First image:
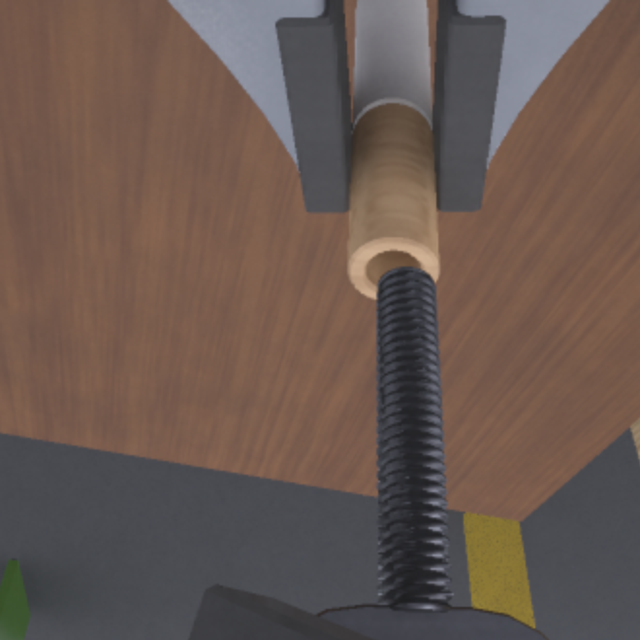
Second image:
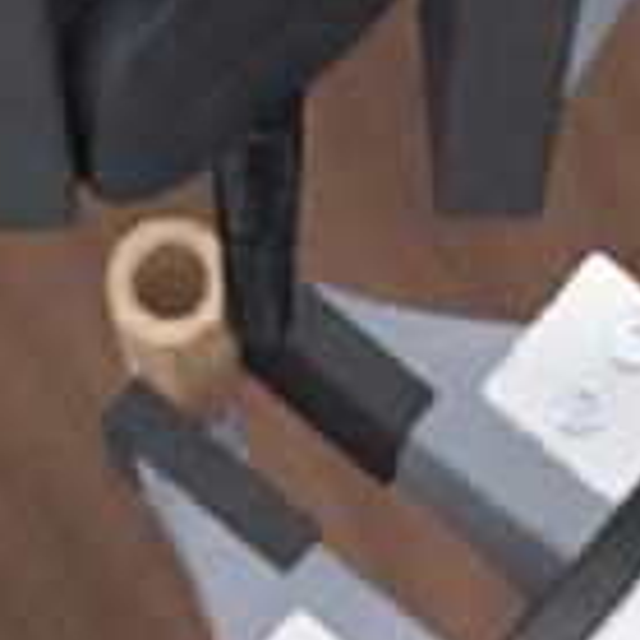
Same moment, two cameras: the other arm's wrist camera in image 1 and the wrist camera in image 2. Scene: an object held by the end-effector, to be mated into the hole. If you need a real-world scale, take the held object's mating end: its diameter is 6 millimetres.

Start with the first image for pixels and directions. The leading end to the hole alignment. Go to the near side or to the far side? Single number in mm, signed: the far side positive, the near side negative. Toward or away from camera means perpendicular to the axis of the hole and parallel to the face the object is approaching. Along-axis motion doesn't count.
11.5

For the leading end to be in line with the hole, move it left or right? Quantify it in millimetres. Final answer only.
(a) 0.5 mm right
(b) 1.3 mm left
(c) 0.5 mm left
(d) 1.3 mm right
b

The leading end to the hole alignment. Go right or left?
left

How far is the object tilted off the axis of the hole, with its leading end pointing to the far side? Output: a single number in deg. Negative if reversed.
0.8

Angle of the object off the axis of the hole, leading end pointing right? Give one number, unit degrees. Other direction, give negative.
-0.5
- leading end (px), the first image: x=406, y=286
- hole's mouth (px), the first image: x=393, y=274
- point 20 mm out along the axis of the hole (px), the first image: x=394, y=415
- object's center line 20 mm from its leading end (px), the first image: x=411, y=468
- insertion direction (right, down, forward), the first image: [-0.01, -0.90, 0.43]
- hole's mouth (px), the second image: x=170, y=279
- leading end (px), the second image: x=258, y=315
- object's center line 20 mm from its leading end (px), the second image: x=257, y=194
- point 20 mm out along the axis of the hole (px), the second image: x=152, y=161
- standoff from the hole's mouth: 12.0 mm
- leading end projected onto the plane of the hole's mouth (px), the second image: x=260, y=372
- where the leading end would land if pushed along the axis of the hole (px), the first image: x=404, y=198

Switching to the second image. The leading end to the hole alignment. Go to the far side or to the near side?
far side

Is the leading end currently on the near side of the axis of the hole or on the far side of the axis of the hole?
near side
